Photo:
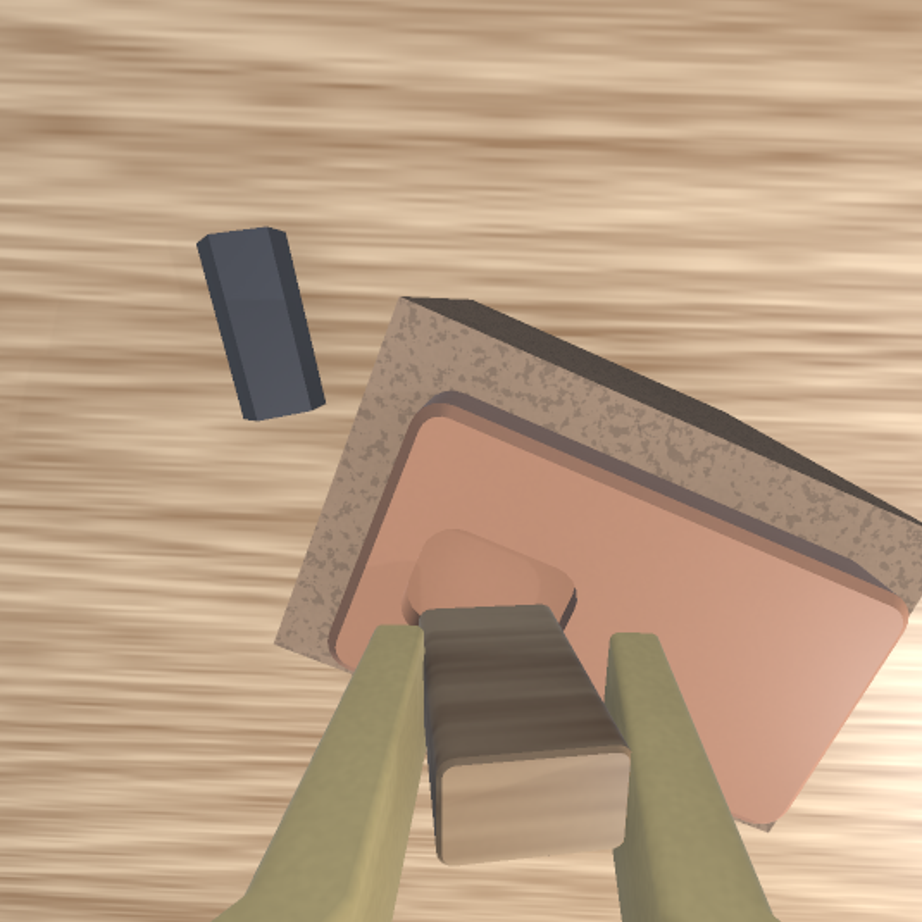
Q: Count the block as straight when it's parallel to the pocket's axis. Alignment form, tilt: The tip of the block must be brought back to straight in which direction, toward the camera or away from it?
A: The tip must be brought back 3° toward the camera.

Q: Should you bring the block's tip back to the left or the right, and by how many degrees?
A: The right, 11°

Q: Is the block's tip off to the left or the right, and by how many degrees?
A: The left, 11°

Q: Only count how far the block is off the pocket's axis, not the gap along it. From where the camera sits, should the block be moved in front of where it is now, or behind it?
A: behind

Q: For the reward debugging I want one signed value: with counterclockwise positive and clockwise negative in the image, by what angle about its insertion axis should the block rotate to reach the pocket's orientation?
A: -21°

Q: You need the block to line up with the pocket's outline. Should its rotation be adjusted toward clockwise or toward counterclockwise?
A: It should be adjusted toward clockwise.

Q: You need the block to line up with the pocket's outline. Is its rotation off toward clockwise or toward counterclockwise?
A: It's off toward counterclockwise.
